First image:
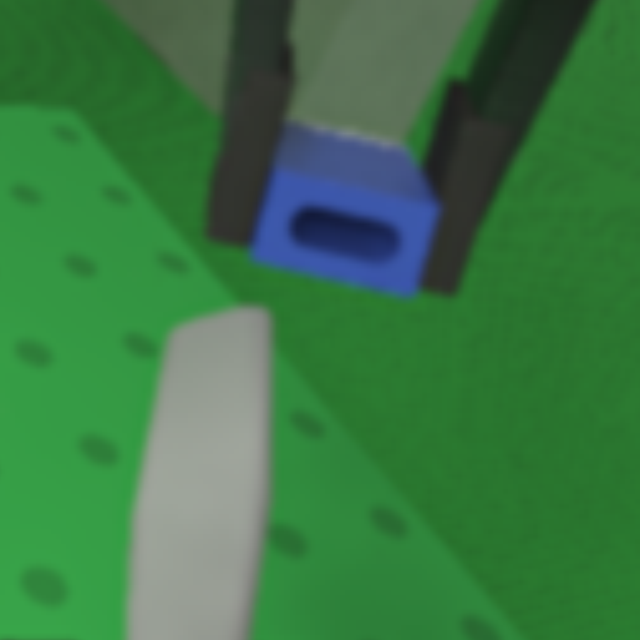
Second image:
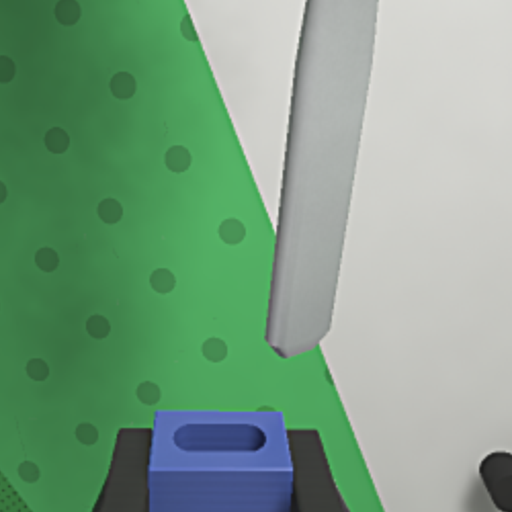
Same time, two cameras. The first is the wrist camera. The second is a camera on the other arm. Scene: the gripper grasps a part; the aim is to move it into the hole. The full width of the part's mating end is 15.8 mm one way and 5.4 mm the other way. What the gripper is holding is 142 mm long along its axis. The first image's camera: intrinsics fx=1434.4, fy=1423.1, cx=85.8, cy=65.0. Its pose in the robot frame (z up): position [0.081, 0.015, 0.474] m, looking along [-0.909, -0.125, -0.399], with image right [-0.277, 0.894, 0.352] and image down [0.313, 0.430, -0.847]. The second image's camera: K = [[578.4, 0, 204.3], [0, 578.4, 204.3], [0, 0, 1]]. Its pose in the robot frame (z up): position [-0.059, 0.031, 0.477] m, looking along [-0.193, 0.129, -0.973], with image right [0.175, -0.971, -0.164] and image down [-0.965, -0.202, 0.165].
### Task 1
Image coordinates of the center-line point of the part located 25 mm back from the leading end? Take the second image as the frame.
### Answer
[310, 239]
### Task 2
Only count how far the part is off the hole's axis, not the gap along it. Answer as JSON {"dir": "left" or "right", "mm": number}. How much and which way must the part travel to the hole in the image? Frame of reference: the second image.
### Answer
{"dir": "left", "mm": 14.0}
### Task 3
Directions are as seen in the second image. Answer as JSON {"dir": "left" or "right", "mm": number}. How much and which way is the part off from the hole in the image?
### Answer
{"dir": "right", "mm": 14.0}
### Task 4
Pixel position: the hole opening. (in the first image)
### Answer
[344, 235]
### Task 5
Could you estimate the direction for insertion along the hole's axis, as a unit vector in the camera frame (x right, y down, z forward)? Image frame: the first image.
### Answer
[0.08, -0.20, 0.98]
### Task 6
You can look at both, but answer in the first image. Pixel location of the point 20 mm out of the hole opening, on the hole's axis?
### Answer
[358, 279]
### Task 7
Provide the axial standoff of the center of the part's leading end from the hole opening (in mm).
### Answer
9.2
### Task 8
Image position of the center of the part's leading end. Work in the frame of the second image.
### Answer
[295, 349]
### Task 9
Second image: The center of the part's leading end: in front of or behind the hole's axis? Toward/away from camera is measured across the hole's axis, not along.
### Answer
behind
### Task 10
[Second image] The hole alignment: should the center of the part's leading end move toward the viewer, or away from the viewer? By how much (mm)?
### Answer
17.0 mm toward
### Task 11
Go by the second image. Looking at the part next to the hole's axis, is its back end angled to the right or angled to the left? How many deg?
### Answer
3 degrees right
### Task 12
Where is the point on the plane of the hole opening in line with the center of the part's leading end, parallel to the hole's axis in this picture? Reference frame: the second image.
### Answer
[293, 385]
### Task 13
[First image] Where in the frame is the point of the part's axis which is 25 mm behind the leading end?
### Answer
[213, 390]
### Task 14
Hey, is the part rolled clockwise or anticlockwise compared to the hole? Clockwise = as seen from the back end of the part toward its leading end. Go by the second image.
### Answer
anticlockwise
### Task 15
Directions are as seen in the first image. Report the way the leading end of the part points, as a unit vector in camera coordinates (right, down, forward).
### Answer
[0.13, -0.18, 0.97]
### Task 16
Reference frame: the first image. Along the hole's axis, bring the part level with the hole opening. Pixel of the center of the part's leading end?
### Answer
[219, 301]
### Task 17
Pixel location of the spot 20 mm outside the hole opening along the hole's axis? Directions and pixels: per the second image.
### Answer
[221, 347]
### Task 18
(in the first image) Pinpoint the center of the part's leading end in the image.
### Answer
[220, 323]
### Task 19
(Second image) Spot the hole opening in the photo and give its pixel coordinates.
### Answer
[219, 437]
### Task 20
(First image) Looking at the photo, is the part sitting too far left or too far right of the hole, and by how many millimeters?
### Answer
Too far left, 20.5 mm
